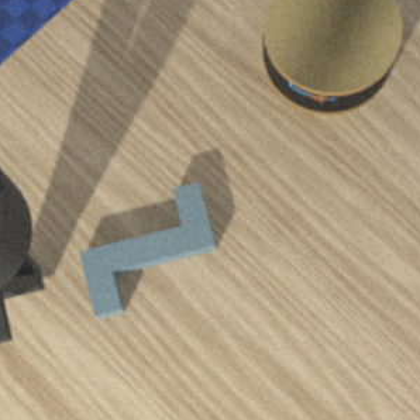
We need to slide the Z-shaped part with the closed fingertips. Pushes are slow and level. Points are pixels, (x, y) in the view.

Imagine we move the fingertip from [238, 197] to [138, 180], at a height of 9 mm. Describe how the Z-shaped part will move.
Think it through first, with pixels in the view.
In the view, it goes mostly left.
The center of mass is at [148, 251].
The push's line passes above the center of mass.
Pushing left, above the center of mass, turns it counterclockwise.
Answer: It slides, and turns counterclockwise by about 35° (seen from above).
